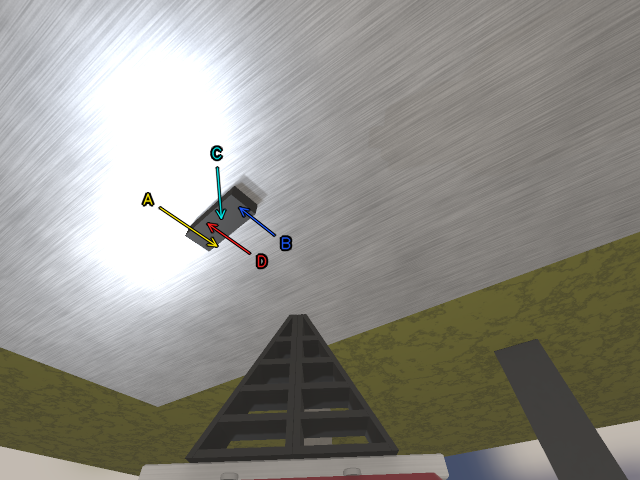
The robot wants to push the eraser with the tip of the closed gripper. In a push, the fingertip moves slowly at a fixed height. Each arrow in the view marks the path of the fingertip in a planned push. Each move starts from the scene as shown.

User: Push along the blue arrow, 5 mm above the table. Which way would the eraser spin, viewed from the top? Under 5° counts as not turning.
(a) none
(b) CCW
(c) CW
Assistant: b

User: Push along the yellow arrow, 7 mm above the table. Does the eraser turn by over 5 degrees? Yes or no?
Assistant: Yes

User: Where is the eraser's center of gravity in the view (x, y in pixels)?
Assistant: (221, 220)
